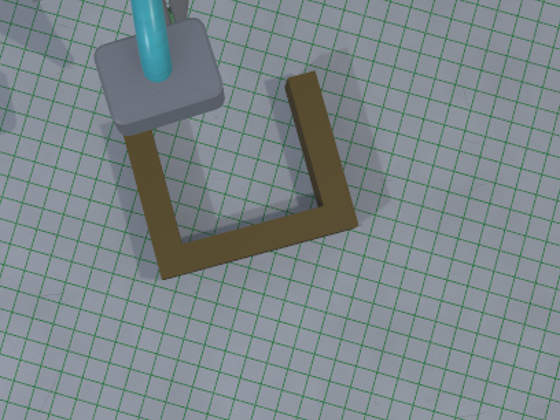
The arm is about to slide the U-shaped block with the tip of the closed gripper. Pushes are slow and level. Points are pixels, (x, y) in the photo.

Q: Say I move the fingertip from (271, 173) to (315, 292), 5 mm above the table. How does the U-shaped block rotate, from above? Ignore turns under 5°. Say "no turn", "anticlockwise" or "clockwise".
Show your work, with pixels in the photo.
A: In the photo, it goes mostly down.
The center of mass is at (243, 196).
The push's line passes right of the center of mass.
Pushing down, right of the center of mass, turns it clockwise.
Answer: clockwise
